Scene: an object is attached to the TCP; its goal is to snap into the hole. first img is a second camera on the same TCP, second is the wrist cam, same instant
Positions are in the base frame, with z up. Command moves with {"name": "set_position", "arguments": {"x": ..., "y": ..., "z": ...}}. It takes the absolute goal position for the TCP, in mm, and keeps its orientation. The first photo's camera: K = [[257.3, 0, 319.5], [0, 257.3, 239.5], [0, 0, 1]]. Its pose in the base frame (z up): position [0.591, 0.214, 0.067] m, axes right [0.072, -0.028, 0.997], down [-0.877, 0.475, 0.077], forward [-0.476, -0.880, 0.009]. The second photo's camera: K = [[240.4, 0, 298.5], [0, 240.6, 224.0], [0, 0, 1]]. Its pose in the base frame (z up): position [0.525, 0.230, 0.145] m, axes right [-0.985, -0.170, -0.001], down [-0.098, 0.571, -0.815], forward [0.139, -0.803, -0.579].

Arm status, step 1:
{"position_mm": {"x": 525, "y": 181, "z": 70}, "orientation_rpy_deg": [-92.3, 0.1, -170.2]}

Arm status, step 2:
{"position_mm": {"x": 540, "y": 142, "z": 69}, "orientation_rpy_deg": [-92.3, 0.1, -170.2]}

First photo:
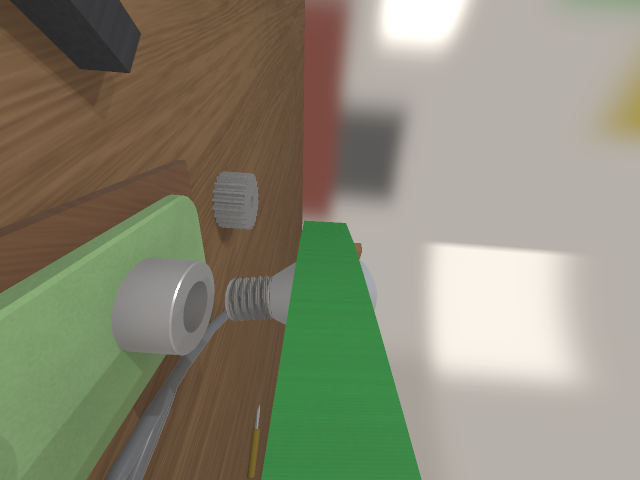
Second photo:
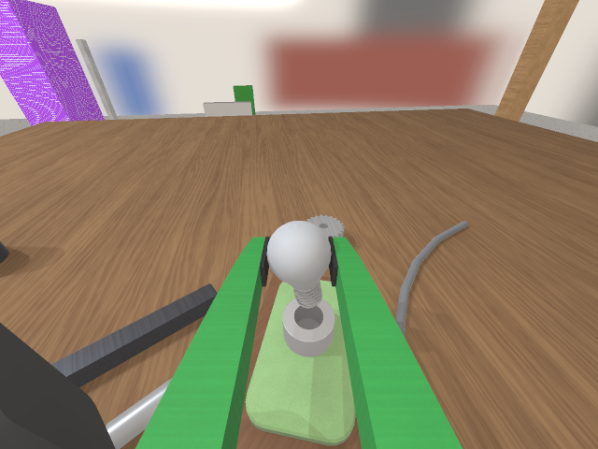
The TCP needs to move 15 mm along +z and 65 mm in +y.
{"name": "set_position", "arguments": {"x": 540, "y": 207, "z": 84}}

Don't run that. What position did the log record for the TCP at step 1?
{"x": 525, "y": 181, "z": 70}

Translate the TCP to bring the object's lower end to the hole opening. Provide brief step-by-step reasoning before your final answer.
Now at {"x": 540, "y": 142, "z": 69}
Move by {"x": 0, "y": 4, "z": -10}
x: 540 + 0 = 540
y: 142 + 4 = 146
z: 69 - 10 = 59
=> {"name": "set_position", "arguments": {"x": 540, "y": 146, "z": 59}}
